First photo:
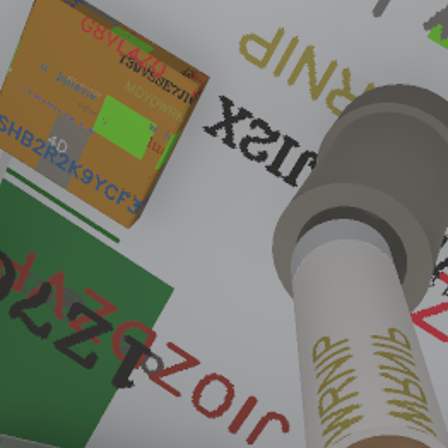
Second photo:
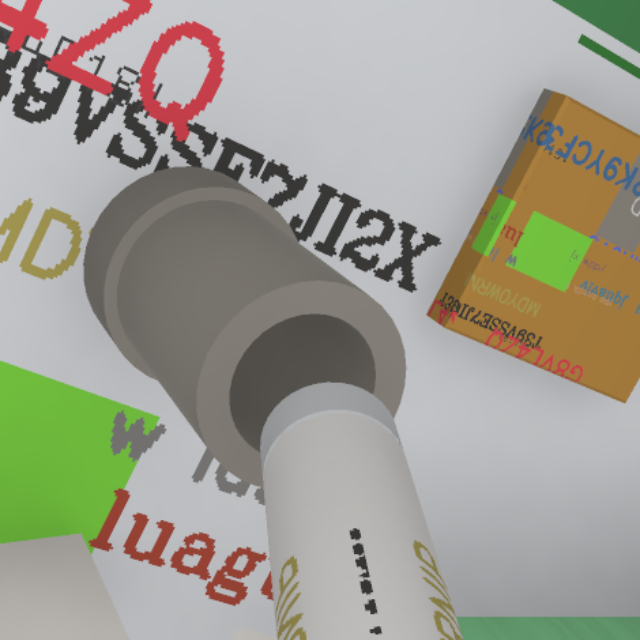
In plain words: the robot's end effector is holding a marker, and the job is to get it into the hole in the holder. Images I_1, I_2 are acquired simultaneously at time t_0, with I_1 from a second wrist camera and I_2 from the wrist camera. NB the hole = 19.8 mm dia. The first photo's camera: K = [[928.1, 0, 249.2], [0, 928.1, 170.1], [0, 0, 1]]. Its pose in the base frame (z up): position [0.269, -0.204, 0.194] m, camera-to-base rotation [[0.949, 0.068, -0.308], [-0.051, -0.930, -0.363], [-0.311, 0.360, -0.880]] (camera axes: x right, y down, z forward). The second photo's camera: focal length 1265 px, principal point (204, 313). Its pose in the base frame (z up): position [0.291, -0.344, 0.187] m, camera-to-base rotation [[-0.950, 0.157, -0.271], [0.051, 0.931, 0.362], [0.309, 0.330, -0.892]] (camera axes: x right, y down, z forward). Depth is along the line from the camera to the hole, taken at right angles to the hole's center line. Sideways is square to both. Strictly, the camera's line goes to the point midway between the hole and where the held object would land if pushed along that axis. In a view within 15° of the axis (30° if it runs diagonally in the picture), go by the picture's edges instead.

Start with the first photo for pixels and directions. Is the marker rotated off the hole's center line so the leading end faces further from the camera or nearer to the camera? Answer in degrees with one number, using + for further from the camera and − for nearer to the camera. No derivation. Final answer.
+8
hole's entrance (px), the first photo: (350, 258)
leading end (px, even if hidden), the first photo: (340, 262)
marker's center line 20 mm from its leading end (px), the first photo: (353, 325)
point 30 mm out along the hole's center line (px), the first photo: (305, 350)
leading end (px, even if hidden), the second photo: (328, 441)
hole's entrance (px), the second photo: (303, 388)
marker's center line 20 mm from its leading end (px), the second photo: (345, 527)
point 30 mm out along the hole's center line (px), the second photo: (413, 498)
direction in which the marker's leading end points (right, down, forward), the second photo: [0.00, -0.36, 0.93]
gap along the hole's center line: 8.3 mm
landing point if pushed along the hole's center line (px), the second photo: (302, 413)
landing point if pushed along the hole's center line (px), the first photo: (351, 240)
